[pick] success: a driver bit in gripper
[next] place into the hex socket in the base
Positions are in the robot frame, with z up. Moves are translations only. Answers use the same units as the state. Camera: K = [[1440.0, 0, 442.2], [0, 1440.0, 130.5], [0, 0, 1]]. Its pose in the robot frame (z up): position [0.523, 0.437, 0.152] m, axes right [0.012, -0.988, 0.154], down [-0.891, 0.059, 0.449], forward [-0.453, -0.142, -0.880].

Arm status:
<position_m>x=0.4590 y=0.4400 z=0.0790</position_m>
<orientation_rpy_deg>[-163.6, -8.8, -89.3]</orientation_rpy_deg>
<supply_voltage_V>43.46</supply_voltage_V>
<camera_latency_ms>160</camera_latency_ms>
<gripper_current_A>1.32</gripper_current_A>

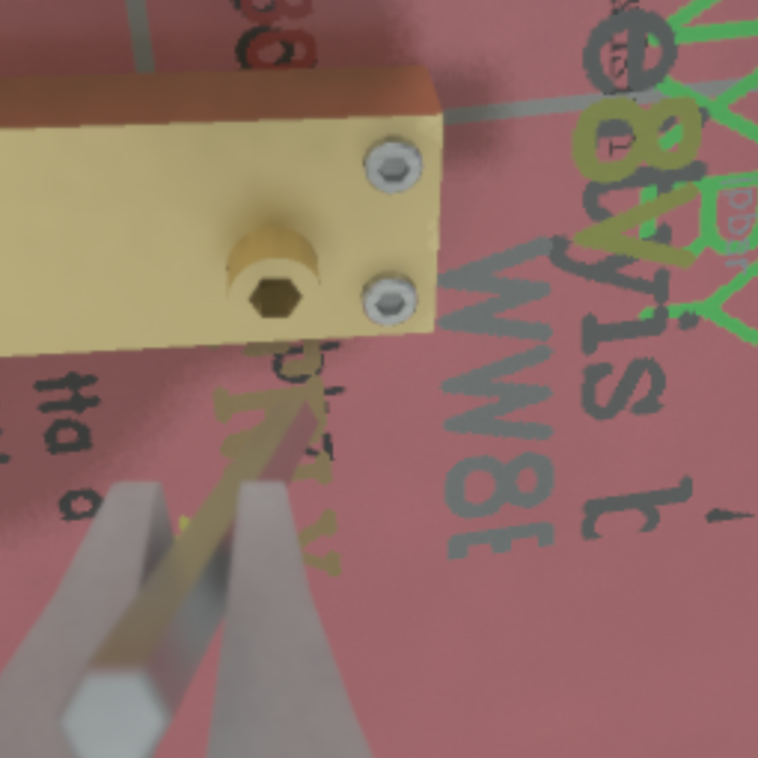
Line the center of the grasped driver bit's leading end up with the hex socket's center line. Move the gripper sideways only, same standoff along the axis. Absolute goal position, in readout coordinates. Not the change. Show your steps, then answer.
Now at x=0.4590 y=0.4400 z=0.0790
Move by x=0.0039 y=0.0007 z=0.0000
x: 0.4590 + 0.0039 = 0.4629
y: 0.4400 + 0.0007 = 0.4407
z: 0.0790 + 0.0000 = 0.0790
=> x=0.4629 y=0.4407 z=0.0790

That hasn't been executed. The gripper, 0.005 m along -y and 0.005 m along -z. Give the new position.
x=0.4590 y=0.4350 z=0.0740
